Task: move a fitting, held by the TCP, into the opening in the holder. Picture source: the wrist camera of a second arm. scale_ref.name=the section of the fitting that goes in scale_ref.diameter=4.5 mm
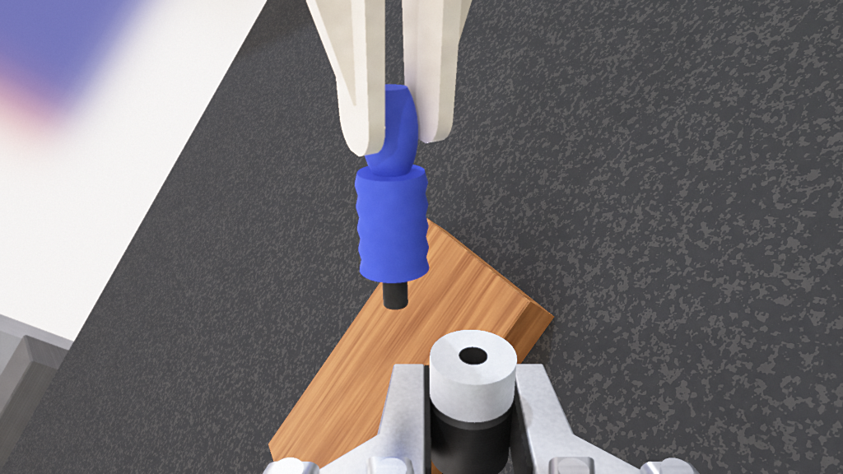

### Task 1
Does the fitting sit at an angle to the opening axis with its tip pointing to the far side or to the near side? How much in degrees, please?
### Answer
Near side, 6.7°

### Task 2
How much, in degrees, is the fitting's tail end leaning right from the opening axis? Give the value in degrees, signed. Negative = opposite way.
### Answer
-1.1

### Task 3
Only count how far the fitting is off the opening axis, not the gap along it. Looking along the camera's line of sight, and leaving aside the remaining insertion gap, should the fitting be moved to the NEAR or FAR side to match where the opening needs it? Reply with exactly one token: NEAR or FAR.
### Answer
NEAR
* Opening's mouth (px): (473, 355)
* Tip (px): (395, 304)
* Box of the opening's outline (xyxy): [458, 346, 487, 365]
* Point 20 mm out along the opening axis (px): (478, 253)
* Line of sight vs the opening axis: 51.6°
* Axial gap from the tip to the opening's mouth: 5 mm
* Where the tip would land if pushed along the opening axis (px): (396, 327)
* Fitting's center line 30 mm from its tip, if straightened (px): (392, 144)
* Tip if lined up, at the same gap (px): (474, 331)
